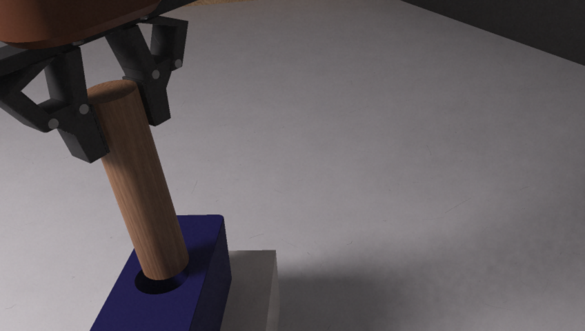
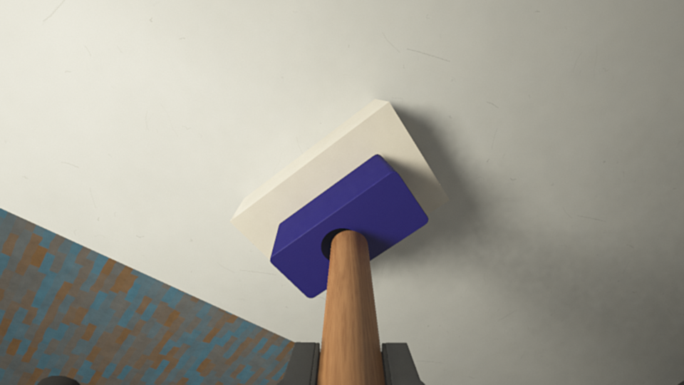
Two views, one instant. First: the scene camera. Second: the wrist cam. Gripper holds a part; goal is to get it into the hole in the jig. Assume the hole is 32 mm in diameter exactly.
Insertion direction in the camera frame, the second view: [-0.09, -0.36, 0.93]
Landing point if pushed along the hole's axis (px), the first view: (167, 269)
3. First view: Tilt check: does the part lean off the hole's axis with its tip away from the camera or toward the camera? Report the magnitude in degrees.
Away, 4°
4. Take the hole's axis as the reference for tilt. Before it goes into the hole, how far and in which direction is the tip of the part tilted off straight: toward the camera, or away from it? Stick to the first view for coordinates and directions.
4° away from the camera
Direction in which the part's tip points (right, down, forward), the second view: [0.02, -0.37, 0.93]
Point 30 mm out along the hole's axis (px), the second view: (345, 270)
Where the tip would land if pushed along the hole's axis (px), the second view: (348, 243)
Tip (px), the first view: (166, 263)
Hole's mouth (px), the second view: (341, 246)
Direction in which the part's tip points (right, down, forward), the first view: [0.11, 0.84, 0.53]
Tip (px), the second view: (349, 246)
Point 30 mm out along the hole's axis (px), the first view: (153, 234)
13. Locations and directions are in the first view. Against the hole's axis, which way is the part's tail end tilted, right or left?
Left
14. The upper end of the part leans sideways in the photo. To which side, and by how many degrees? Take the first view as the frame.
Left, 5°
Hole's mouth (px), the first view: (162, 276)
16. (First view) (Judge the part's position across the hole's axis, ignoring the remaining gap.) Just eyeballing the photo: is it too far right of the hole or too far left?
It's too far right.
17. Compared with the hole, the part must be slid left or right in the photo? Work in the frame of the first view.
Left
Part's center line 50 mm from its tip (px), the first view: (143, 196)
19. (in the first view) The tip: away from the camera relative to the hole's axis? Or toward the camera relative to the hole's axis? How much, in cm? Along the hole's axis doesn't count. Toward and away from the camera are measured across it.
Away, 0.5 cm
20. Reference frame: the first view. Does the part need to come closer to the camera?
Yes.
